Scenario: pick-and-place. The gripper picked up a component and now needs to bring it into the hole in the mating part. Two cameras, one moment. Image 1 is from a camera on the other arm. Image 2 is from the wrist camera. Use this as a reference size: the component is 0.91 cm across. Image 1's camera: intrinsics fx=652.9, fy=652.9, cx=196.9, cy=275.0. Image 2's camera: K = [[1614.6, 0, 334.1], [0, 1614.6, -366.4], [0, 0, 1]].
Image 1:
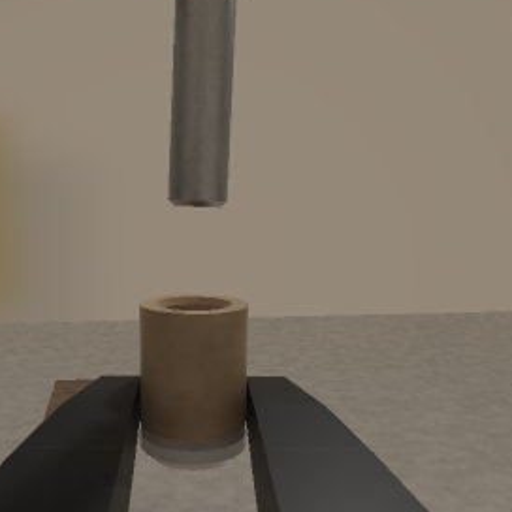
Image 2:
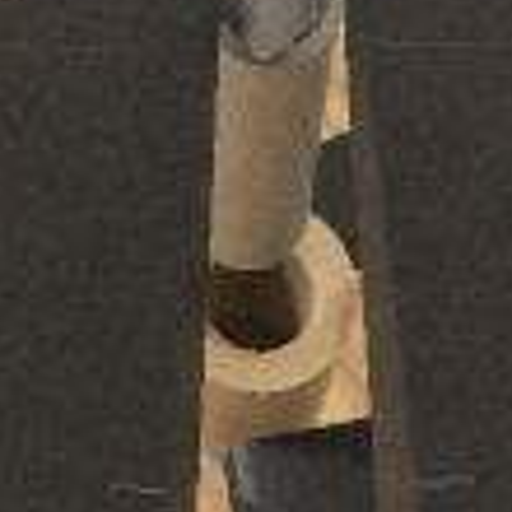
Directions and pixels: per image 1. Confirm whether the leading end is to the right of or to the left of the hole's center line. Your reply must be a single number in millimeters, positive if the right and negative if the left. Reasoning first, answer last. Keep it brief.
Leading end at (197, 206), hole at (194, 303)
Gap along the axis ≈ 14.7 mm
Pushed straight in, it lands at (196, 300)
Its miss has a component of 2.4 px to the right
Scale that way ≈ 6.42 px/mm
Offset = 2.4 / 6.42 = 0.4 mm
=> 0.4
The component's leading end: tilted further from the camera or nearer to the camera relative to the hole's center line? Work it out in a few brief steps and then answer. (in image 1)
If it were straight, the component would be seen about 88° from end-on
It's seen about 90° from end-on
Its rear end leans 90 - 88 = 2° further from the camera, so its leading end points nearer to the camera
=> nearer
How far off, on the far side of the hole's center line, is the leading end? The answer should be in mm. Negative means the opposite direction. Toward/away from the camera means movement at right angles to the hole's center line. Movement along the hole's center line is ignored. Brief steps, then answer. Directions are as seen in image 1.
Image 1: leading end at (197, 206), hole at (194, 303)
Image 2: leading end at (249, 218), hole at (260, 290)
Let g be the gap along the axis, d the offset away from image 1's camera, and s the offset to the right in image 1
s ≈ 0.4 mm
In image 1 it looks 14.9 mm out along the axis: 0.98 g + 0.18 d = 14.9
In image 2 it looks -2.2 mm across the axis (right is positive): -0.91 d - 0.41 s = -2.2
Solving: g = 14.8 mm, d = 2.2 mm
=> 2.2
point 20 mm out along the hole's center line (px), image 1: (195, 171)
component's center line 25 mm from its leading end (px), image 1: (204, 39)
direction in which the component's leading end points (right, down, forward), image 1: [-0.04, 0.99, 0.11]
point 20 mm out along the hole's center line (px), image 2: (284, 189)
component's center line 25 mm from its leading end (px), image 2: (266, 55)
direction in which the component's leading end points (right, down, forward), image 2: [-0.08, 0.70, 0.71]
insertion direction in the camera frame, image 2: [-0.13, 0.68, 0.72]
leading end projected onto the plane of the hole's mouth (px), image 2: (234, 290)
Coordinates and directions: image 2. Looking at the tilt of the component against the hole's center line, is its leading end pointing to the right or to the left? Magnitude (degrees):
right, 3 degrees
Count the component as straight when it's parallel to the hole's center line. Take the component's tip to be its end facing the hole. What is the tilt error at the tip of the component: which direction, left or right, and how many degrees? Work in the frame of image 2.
Right, 3°
